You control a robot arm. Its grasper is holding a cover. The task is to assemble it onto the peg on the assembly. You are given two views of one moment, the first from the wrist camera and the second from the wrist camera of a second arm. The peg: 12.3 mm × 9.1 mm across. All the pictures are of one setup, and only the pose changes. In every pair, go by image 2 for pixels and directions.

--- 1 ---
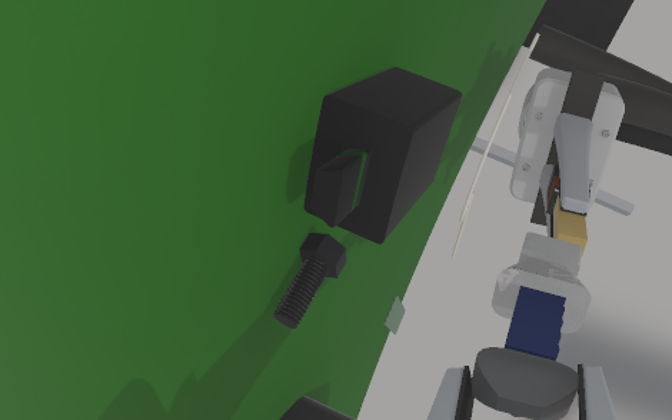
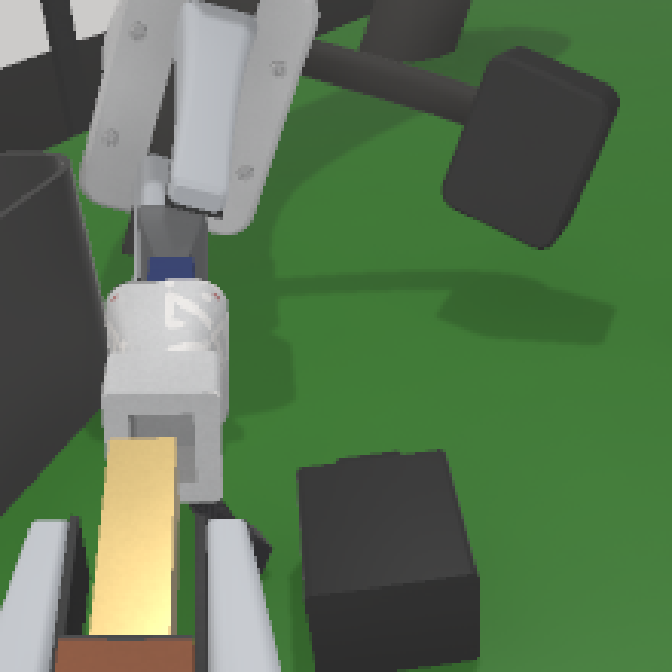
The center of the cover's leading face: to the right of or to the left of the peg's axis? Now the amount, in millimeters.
Right, 2 mm

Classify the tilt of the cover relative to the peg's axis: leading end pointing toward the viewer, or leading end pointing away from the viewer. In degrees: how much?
Toward, 6°
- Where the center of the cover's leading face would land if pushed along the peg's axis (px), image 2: (160,516)

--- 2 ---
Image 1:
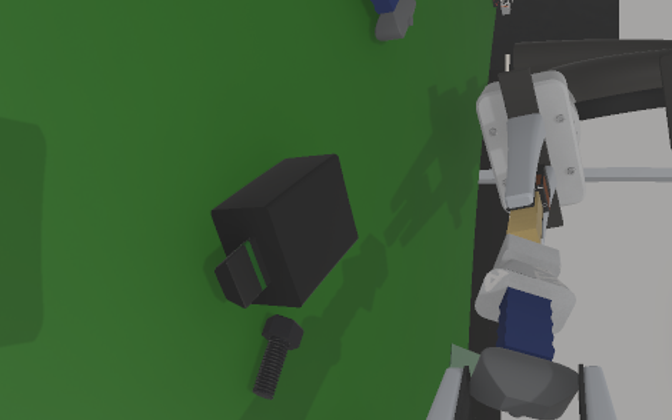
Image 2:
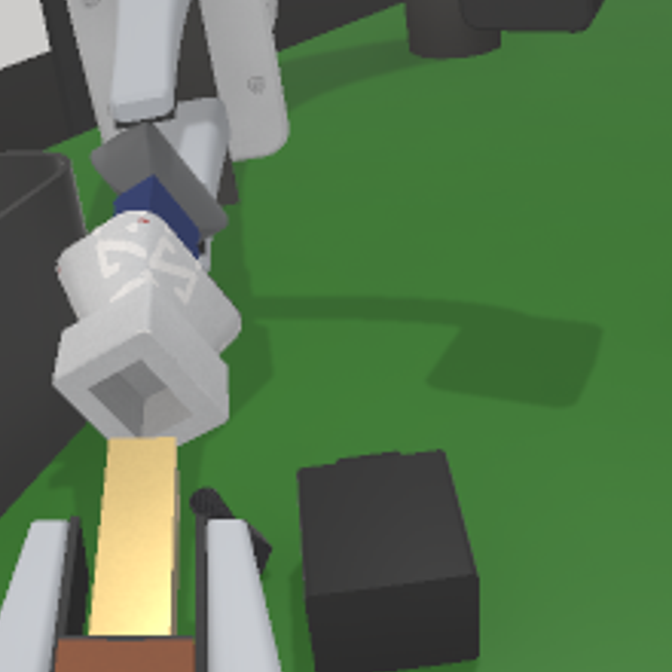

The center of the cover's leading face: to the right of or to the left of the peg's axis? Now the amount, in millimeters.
Left, 1 mm

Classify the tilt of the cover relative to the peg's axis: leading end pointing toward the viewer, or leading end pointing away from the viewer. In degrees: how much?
Away, 2°
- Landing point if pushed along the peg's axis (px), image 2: (136,464)

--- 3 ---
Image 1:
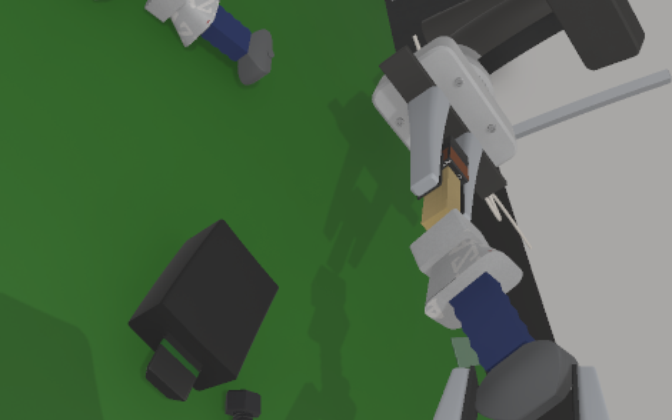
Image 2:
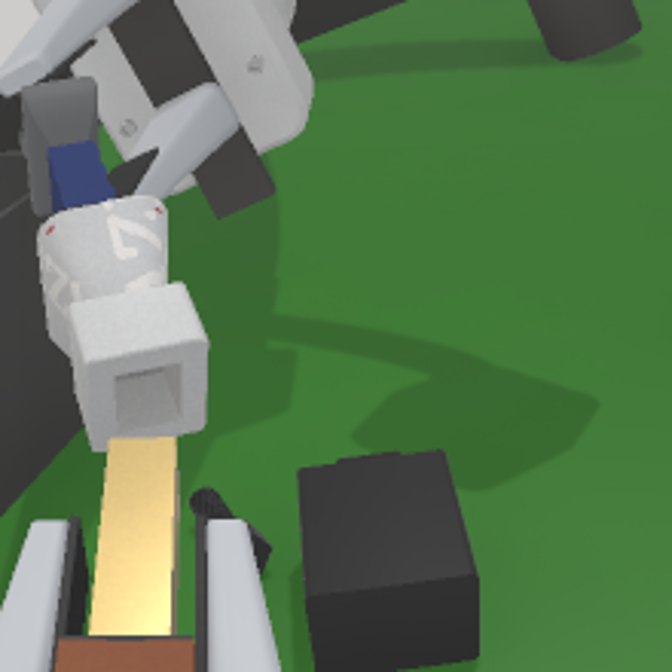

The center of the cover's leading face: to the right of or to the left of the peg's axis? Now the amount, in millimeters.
0 mm

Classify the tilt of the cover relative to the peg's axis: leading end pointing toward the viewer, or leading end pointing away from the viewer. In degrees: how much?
Away, 10°
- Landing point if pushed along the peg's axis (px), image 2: (144,457)

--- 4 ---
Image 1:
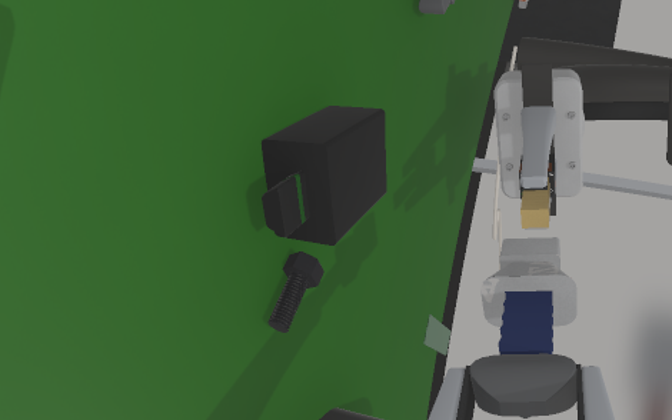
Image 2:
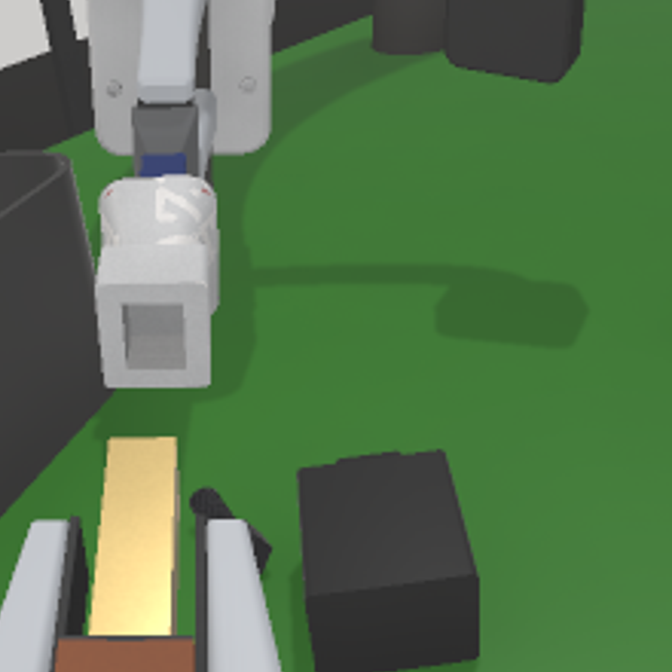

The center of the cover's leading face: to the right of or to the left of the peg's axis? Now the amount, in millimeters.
0 mm

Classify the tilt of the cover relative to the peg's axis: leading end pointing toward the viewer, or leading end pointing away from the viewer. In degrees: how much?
0°
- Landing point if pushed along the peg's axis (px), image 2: (145,470)

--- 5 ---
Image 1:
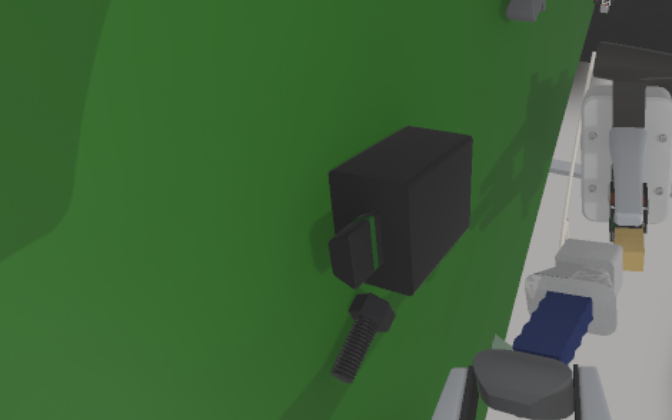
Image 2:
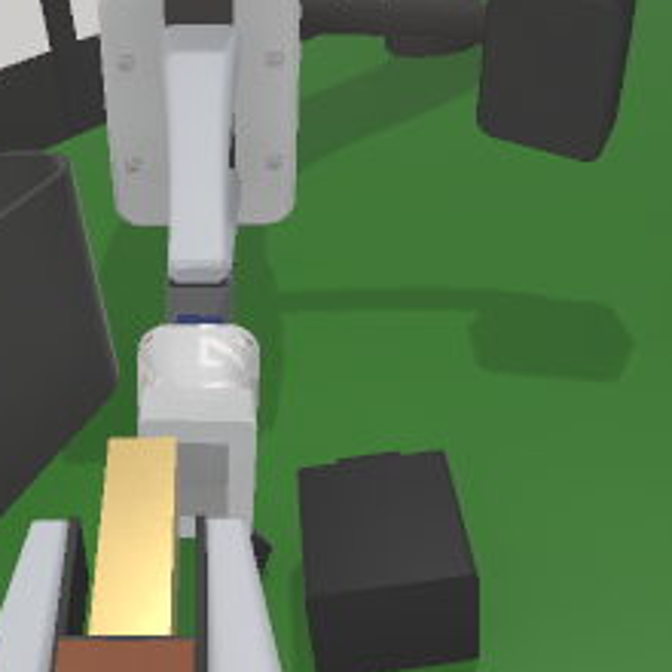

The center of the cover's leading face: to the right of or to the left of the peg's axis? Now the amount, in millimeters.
Right, 7 mm

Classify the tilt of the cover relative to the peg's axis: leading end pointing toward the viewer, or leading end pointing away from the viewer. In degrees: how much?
Toward, 14°
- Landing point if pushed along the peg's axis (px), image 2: (195,534)

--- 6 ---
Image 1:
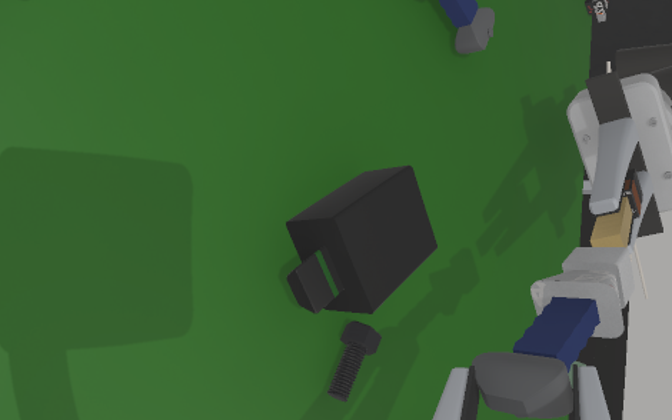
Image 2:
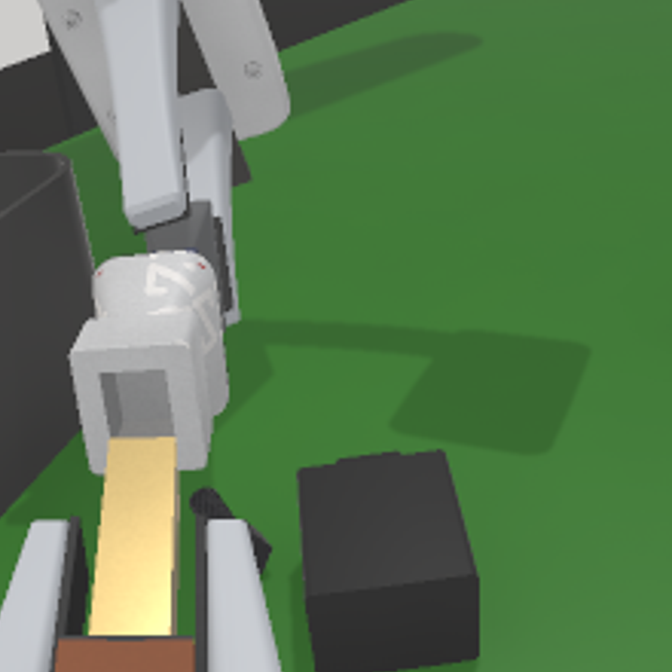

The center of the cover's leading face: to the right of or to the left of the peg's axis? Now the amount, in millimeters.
Left, 2 mm

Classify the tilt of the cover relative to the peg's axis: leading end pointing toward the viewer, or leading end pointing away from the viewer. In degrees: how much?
Toward, 12°
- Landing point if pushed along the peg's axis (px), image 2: (133,471)
